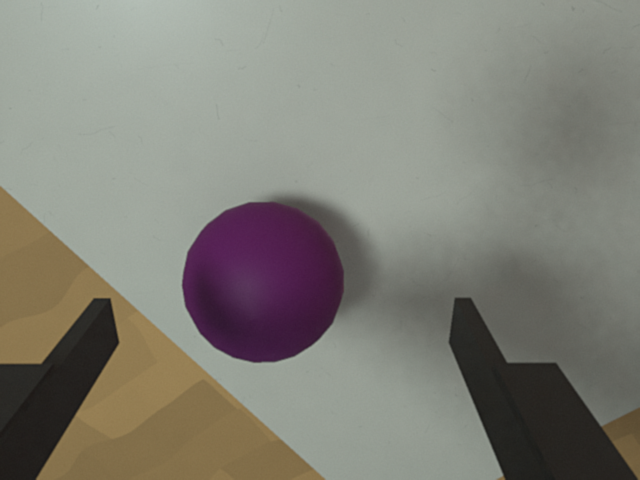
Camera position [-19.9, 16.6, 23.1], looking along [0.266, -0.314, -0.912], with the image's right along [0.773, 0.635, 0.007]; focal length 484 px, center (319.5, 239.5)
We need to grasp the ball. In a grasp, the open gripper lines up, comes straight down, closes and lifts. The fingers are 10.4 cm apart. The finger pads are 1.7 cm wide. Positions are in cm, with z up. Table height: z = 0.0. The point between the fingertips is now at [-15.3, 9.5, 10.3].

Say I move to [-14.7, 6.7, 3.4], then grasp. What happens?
It's held firmly, and lifts cleanly.

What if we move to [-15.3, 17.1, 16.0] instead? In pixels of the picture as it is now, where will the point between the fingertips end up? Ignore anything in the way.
[563, 201]

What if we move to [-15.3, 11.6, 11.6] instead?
[329, 292]

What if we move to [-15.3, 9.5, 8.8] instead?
[286, 293]

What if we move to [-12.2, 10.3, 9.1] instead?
[372, 333]
